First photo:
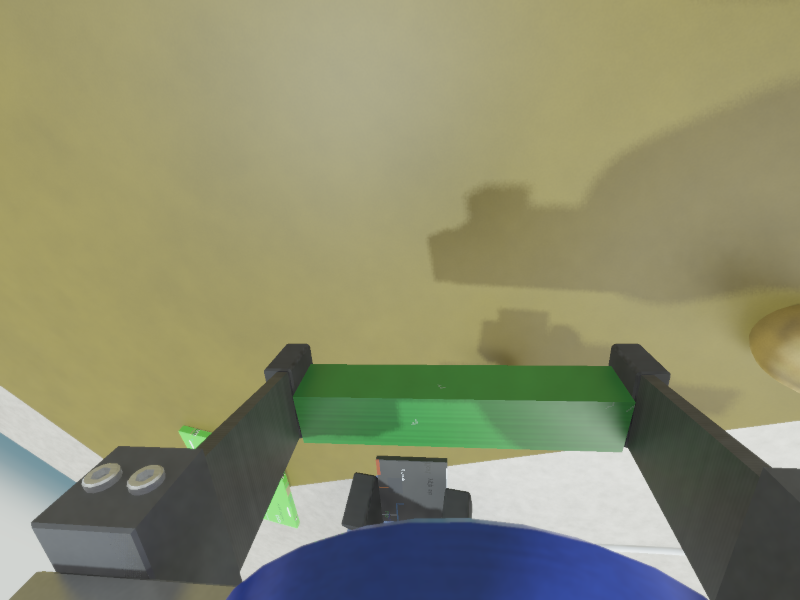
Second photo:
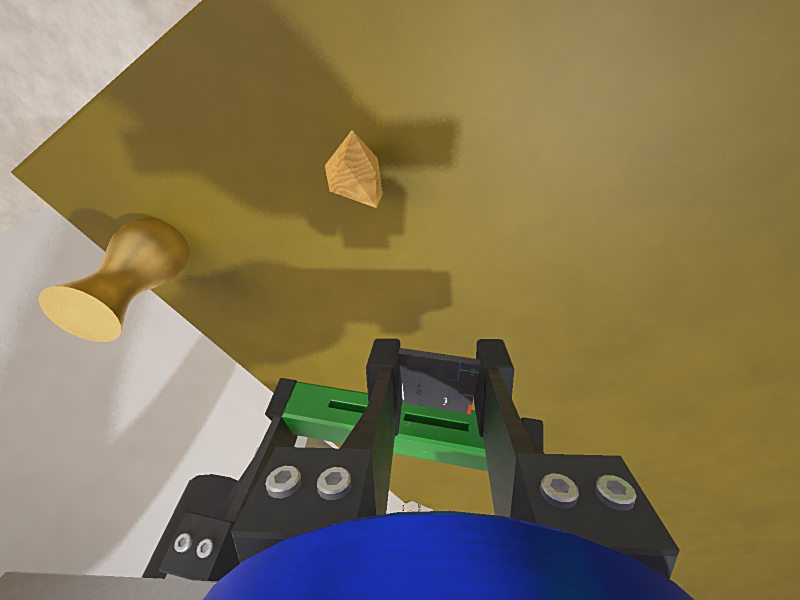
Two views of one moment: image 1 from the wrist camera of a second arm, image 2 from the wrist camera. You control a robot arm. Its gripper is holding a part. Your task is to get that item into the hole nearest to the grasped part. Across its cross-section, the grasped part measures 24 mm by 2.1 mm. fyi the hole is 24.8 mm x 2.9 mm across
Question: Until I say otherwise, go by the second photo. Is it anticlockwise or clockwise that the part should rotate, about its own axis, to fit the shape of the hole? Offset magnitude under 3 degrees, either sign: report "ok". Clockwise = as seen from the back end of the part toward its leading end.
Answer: ok

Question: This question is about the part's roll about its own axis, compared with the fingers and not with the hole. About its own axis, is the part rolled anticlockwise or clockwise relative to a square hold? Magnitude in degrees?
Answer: clockwise, 8.8 degrees
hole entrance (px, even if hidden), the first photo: (409, 428)
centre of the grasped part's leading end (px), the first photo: (411, 458)
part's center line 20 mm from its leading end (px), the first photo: (413, 498)
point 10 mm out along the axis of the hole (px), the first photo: (410, 451)
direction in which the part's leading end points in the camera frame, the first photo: [-0.05, -0.90, -0.43]
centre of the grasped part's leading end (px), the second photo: (436, 406)
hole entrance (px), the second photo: (436, 421)
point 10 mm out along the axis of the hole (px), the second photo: (436, 410)
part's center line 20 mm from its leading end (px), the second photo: (438, 377)
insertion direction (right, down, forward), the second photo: [0.05, 0.67, 0.74]
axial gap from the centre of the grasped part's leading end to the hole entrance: 13.4 mm
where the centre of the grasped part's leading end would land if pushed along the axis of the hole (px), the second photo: (436, 422)
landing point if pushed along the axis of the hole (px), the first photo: (409, 428)
